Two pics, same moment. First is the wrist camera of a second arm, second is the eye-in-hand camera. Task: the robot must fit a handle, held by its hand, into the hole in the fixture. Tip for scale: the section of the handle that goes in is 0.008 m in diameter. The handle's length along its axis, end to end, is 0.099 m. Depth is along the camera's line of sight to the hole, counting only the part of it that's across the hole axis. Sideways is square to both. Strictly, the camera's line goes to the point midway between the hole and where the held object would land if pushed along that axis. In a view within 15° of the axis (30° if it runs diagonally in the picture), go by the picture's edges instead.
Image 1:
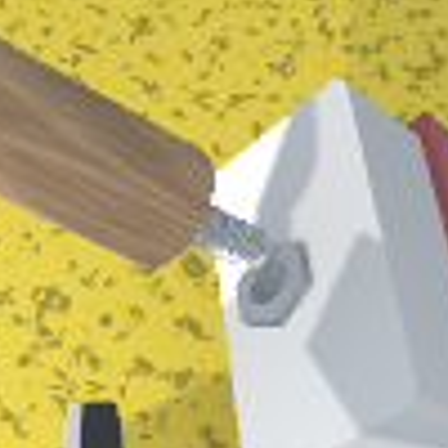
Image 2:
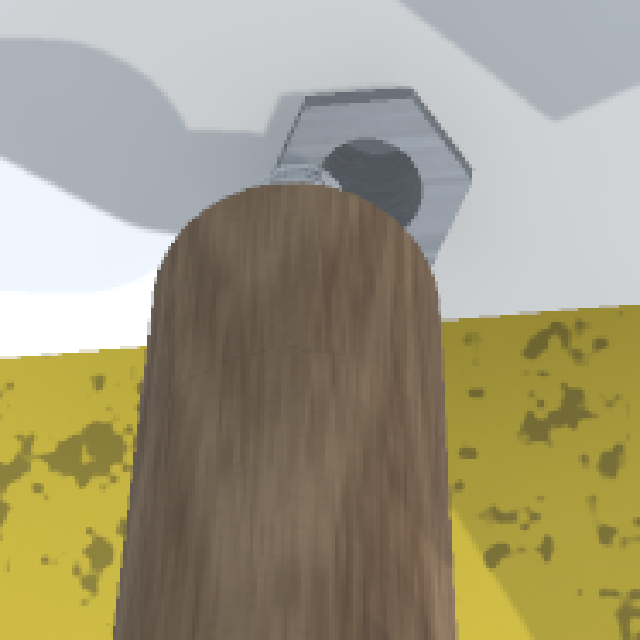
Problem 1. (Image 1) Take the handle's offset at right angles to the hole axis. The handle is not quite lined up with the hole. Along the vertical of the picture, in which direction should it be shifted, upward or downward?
Downward
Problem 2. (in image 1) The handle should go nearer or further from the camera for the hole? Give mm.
Nearer, 4.3 mm.
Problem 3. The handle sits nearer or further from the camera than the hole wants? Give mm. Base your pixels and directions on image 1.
Further, 4.3 mm.
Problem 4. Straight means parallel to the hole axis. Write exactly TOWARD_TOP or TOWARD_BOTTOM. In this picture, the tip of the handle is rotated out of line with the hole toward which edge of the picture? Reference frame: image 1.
TOWARD_TOP
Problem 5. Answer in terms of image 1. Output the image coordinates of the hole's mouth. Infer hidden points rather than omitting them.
[268, 281]
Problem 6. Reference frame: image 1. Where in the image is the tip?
[255, 251]
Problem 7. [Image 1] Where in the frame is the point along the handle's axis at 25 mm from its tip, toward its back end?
[149, 196]
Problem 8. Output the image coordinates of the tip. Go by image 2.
[300, 205]
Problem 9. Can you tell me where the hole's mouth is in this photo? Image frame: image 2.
[368, 190]
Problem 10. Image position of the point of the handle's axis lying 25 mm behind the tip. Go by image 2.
[295, 346]
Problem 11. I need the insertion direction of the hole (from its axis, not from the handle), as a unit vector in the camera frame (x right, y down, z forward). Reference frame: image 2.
[-0.02, -0.56, 0.83]
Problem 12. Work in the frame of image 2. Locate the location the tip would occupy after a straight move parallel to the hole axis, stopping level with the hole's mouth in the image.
[302, 192]
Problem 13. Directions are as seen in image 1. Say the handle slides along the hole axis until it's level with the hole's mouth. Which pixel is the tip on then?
[266, 257]
